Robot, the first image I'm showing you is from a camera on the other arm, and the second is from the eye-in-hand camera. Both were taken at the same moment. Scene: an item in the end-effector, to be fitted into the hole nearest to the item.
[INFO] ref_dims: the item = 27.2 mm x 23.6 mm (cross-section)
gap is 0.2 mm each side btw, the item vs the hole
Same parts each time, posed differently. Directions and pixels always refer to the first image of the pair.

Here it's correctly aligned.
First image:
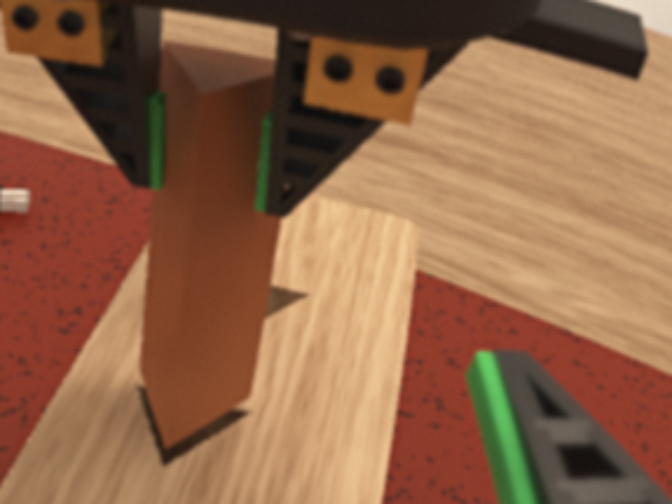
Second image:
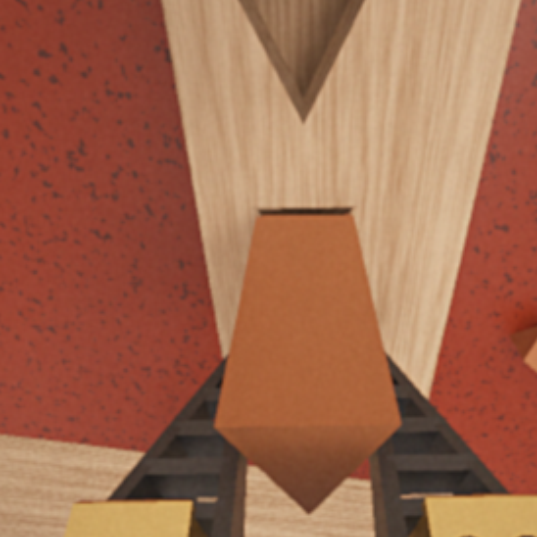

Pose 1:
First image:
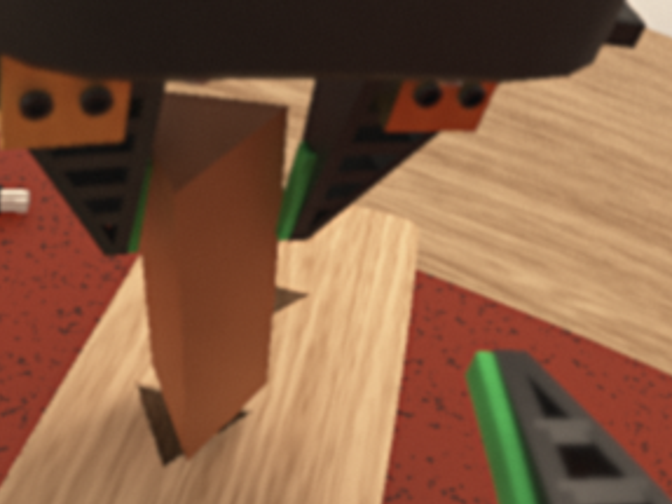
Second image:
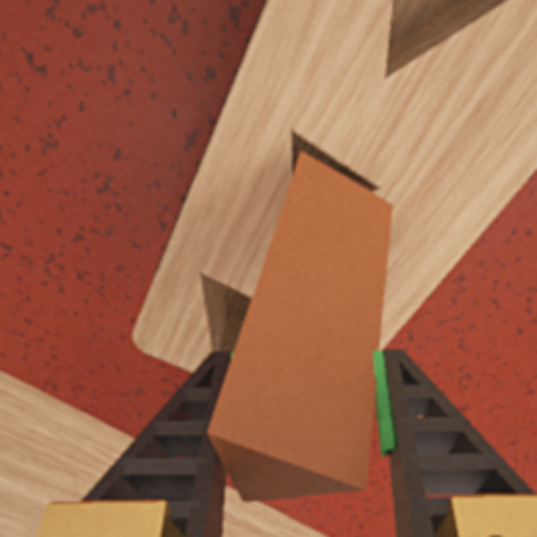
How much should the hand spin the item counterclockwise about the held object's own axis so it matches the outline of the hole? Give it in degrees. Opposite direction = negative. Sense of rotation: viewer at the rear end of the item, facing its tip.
-4
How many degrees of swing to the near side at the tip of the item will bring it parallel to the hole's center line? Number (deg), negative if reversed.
17
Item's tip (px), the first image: (202,401)
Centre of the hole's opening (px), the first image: (183,418)
